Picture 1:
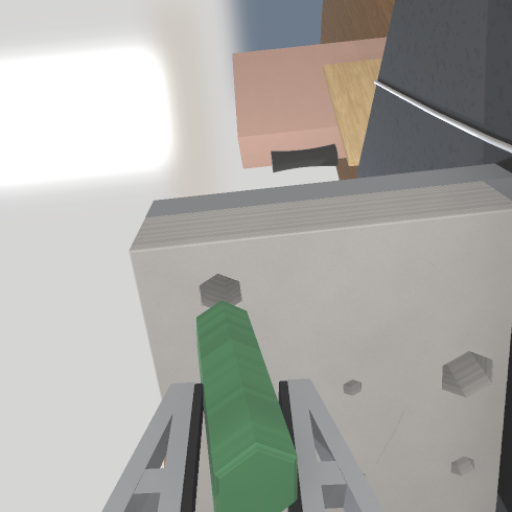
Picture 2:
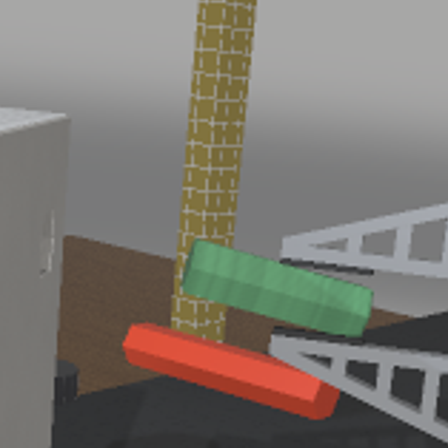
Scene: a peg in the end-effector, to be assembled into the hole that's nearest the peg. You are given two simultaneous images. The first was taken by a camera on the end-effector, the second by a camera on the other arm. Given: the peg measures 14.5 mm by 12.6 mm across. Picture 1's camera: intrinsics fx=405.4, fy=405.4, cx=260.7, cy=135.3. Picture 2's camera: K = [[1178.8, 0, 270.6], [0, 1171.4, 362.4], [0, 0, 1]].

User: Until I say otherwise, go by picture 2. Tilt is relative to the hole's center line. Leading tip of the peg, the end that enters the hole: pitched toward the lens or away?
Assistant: Toward the lens
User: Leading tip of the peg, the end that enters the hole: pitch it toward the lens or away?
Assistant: Away
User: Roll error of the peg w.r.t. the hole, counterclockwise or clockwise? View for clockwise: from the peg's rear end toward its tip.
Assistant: clockwise
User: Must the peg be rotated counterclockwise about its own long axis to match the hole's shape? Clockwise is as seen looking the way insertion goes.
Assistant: yes
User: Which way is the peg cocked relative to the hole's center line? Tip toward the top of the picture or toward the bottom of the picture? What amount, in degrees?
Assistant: up, 10°
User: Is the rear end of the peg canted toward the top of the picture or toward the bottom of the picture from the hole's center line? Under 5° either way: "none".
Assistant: down
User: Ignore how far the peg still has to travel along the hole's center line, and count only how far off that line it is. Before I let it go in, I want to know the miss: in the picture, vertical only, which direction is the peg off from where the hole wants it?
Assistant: Down
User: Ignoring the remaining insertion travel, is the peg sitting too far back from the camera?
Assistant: Yes.
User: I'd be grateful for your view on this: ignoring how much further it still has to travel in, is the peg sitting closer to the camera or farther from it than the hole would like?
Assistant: farther
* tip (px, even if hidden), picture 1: (221, 326)
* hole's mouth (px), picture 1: (220, 293)
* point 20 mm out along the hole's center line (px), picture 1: (216, 339)
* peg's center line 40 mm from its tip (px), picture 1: (253, 469)
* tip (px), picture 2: (188, 264)
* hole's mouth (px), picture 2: (47, 243)
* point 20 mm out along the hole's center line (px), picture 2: (138, 253)
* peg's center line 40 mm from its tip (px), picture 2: (349, 310)
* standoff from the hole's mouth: 30 mm
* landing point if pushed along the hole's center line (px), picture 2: (58, 250)
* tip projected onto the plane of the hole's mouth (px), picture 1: (227, 258)
